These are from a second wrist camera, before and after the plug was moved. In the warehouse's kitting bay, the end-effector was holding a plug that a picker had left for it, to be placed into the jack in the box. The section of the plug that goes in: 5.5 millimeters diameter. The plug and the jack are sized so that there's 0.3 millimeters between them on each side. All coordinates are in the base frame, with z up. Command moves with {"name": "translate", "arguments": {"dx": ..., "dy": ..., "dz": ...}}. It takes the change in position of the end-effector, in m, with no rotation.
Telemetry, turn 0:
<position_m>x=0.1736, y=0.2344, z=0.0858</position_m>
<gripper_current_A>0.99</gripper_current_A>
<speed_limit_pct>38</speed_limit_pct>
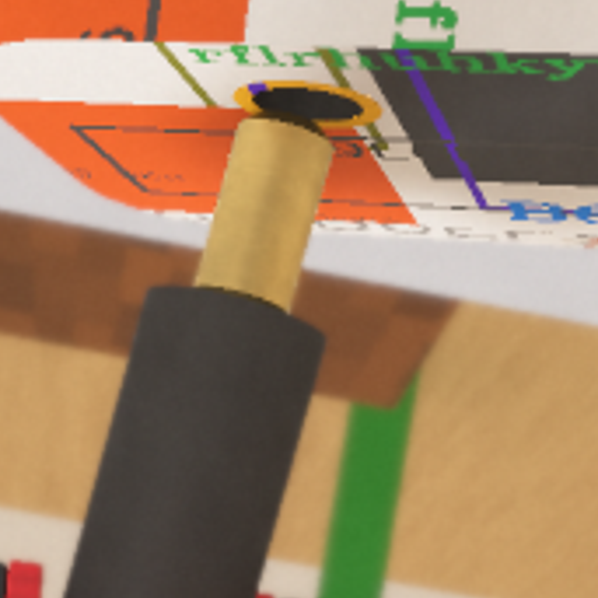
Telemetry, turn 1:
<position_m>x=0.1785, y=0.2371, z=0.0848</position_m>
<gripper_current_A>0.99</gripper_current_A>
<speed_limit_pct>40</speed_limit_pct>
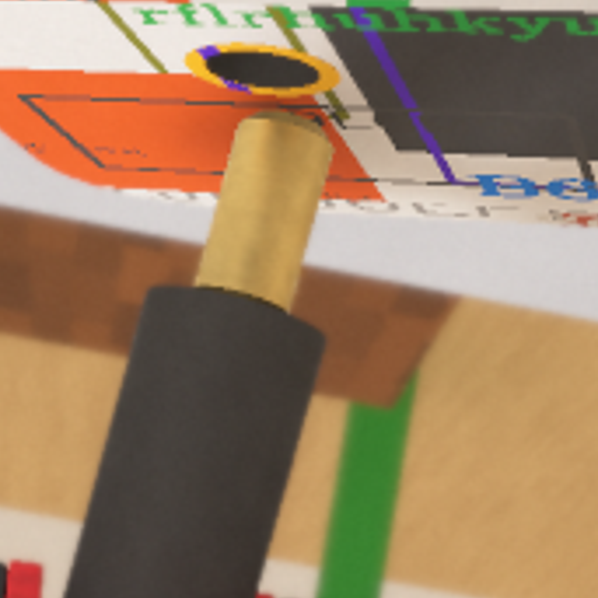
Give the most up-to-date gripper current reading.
0.99 A
